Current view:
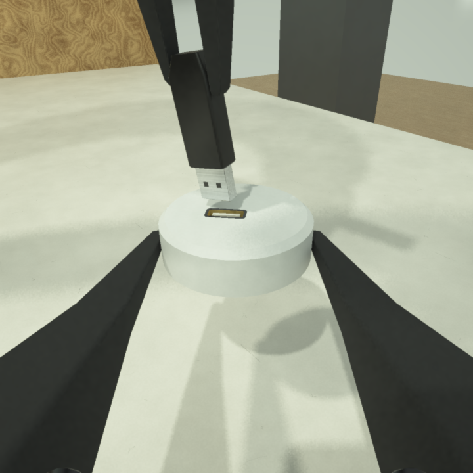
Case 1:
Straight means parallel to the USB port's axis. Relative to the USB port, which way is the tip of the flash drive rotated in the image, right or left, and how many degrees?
Right, 8 degrees

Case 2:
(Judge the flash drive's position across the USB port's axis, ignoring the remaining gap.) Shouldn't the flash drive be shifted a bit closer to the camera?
Yes

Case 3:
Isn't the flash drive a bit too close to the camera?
No

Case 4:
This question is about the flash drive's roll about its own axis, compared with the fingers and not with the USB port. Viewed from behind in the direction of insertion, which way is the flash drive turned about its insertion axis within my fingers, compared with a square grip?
Anticlockwise

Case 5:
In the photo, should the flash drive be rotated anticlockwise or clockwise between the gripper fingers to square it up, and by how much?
It should be rotated 9° clockwise between the fingers.

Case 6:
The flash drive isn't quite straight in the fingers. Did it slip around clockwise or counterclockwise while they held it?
It slipped around counterclockwise, 9 degrees.

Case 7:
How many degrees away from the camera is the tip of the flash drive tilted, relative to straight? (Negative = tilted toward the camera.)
-2°

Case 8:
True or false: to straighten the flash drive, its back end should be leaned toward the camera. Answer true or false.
true

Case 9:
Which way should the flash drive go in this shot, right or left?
It should go right.

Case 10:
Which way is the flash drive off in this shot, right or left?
It's off to the left.

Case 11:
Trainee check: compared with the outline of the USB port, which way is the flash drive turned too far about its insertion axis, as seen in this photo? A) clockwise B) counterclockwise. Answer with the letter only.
A
